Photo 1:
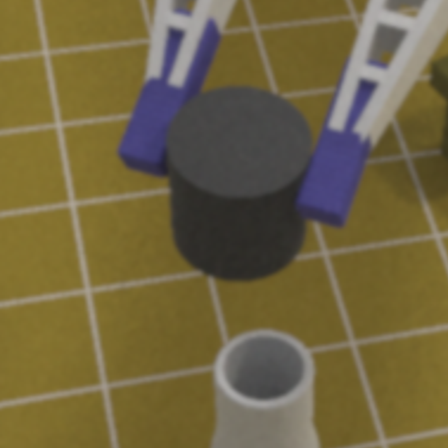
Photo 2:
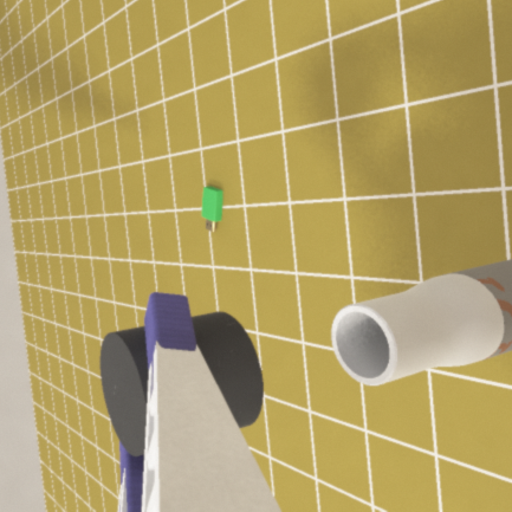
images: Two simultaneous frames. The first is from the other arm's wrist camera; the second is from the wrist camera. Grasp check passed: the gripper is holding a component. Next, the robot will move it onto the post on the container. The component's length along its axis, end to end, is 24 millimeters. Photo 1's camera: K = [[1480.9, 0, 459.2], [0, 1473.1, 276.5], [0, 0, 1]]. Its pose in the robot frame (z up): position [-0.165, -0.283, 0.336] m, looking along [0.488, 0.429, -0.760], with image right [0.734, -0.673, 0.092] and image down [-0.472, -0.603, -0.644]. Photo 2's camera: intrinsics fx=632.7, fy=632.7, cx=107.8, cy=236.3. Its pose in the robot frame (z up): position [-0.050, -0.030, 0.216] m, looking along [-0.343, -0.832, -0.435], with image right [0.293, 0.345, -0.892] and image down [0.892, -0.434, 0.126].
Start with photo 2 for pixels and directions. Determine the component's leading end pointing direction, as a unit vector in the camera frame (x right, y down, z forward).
[0.93, -0.13, 0.34]
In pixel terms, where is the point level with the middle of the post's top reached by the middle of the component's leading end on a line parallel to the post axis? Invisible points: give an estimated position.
[368, 331]
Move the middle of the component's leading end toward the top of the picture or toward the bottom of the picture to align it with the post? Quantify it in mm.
3 mm down
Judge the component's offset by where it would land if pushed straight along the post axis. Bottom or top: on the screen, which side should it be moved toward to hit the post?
bottom
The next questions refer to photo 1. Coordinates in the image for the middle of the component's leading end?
[239, 228]
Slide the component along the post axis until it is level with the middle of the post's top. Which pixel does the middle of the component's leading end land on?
[243, 361]
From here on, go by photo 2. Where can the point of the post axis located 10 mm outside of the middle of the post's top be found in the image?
[330, 353]
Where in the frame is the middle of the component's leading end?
[230, 368]
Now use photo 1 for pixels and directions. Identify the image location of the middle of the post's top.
[264, 367]
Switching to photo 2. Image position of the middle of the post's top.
[361, 344]
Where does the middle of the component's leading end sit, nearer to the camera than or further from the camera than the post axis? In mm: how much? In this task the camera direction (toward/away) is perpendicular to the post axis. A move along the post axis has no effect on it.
3 mm nearer
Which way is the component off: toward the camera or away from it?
Toward the camera, 3 mm.
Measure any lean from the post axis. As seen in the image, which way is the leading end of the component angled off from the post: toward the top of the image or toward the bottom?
bottom
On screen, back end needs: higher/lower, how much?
Lower, 1.7°
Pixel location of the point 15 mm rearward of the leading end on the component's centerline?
[164, 383]
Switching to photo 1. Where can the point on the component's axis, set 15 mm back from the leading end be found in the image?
[239, 175]
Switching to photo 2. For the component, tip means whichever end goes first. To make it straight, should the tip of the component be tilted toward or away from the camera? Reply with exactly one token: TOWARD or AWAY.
AWAY
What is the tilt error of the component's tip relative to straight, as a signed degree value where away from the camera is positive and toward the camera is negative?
-5.5°
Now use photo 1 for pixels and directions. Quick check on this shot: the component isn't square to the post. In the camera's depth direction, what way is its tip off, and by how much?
Away from the camera, 5.7°
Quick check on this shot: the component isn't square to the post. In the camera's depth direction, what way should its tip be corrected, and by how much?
Toward the camera, 5.7°
